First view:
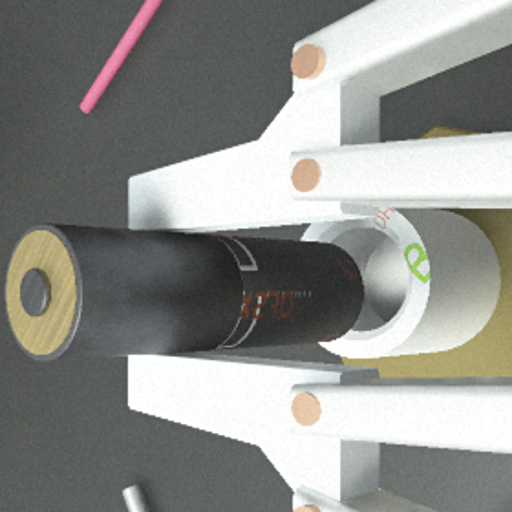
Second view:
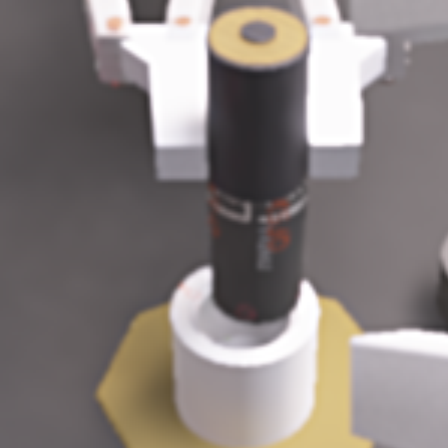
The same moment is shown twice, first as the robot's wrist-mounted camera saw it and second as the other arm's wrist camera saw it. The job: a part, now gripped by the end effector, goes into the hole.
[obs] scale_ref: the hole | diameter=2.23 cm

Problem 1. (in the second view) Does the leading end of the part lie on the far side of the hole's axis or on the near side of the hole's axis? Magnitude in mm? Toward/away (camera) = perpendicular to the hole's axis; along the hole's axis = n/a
Near side, 2.7 mm
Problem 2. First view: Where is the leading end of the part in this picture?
[320, 292]
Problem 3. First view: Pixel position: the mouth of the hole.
[354, 279]
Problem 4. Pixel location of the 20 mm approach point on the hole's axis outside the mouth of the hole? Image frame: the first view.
[295, 278]
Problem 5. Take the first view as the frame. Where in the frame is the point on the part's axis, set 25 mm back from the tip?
[239, 292]
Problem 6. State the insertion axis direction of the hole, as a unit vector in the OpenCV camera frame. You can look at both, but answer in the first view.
[0.78, 0.00, 0.63]
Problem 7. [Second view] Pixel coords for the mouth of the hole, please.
[244, 309]
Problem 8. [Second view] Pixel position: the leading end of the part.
[256, 292]
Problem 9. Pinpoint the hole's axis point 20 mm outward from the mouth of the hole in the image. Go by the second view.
[244, 246]
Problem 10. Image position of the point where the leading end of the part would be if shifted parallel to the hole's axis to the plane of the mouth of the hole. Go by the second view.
[256, 318]
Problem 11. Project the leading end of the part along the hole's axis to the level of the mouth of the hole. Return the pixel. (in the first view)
[343, 292]
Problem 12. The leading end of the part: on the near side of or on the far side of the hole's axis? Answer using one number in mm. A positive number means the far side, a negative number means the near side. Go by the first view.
2.7
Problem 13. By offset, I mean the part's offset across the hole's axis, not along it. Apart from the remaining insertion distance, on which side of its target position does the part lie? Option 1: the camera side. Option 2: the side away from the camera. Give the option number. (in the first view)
2
